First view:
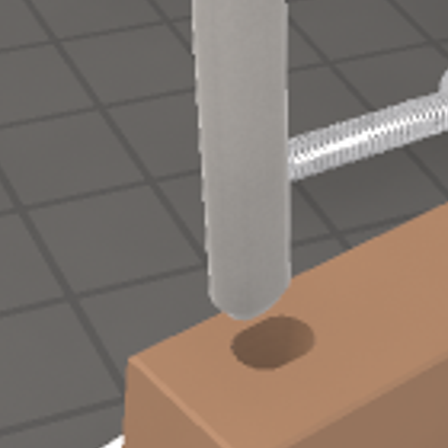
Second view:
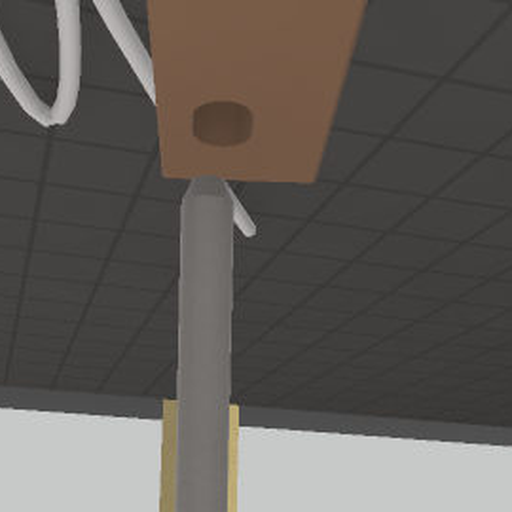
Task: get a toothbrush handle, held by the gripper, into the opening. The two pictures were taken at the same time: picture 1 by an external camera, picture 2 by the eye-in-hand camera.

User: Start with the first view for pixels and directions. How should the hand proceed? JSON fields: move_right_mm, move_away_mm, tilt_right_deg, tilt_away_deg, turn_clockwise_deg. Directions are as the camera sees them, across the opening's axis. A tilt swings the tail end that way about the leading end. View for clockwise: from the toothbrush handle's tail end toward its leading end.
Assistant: {"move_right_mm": 4.1, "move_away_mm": 1.1, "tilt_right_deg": 6, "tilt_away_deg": 7, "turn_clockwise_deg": -3}
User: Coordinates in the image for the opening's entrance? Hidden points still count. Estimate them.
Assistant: (273, 342)
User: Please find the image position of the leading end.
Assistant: (251, 304)
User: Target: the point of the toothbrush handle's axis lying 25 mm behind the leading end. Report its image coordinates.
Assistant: (246, 185)
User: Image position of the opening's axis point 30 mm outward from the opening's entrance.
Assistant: (293, 189)
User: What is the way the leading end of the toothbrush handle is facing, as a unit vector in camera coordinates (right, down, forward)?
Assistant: [0.05, 0.75, 0.66]
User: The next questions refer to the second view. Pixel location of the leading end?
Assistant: (207, 182)
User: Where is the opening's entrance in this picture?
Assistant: (222, 124)
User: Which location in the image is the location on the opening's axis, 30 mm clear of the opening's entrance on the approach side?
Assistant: (217, 303)
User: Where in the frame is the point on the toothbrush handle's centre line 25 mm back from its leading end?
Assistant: (204, 334)
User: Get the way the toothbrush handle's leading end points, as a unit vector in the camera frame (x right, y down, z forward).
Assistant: [0.02, -1.00, -0.02]
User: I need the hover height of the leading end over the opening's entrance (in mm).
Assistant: 8.1
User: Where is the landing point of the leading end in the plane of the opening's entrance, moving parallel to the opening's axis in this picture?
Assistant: (209, 135)
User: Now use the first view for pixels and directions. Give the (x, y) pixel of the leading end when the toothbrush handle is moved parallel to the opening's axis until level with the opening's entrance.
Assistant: (246, 343)
